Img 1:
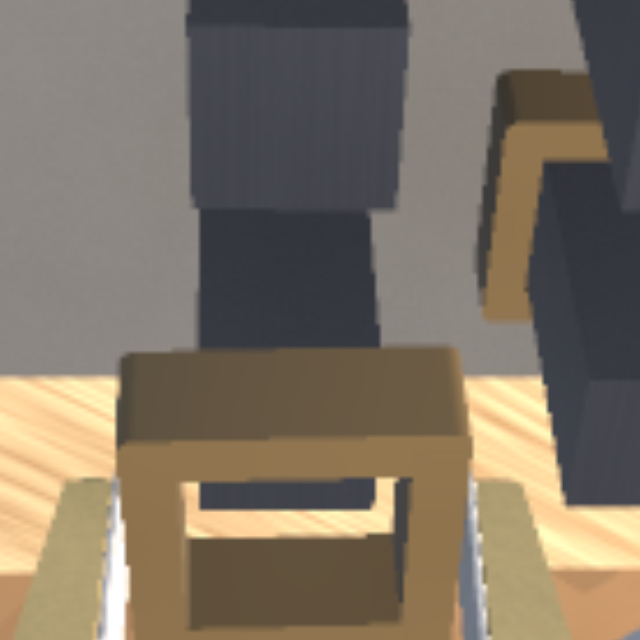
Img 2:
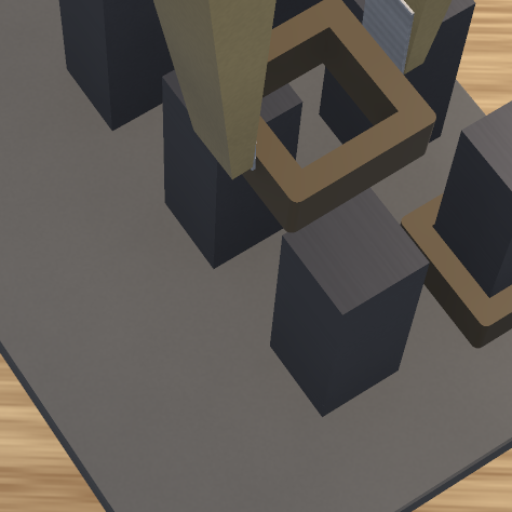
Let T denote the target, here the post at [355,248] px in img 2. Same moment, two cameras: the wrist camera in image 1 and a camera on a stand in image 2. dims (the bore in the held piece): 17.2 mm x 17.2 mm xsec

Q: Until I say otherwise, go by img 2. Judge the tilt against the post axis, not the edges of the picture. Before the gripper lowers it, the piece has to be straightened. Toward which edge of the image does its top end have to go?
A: Left

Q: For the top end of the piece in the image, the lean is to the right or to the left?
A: right

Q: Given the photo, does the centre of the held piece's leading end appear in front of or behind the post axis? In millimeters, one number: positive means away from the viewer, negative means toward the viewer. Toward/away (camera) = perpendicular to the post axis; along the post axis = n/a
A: 9.8

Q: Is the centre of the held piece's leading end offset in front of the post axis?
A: no
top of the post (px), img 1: (288, 446)
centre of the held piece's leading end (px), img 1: (289, 465)
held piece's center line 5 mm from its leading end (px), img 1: (292, 511)
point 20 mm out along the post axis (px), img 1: (294, 612)
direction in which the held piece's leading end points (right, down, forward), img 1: [-0.05, -0.76, 0.64]
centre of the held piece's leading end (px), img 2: (309, 131)
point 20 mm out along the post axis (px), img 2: (368, 185)
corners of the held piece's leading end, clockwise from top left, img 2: (191, 109), (329, 30), (429, 152), (289, 236)
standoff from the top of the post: 16.4 mm
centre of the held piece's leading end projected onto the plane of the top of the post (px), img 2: (302, 185)
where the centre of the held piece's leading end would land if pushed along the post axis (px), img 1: (285, 330)
